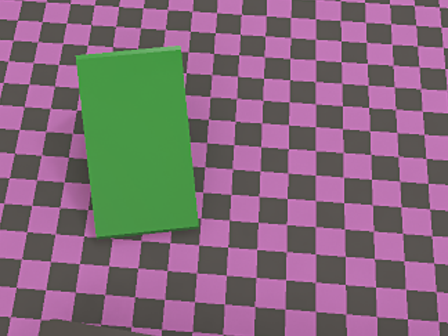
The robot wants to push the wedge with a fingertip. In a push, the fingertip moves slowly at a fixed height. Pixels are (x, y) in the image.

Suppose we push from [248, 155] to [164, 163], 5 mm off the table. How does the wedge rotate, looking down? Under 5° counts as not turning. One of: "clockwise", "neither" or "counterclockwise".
clockwise
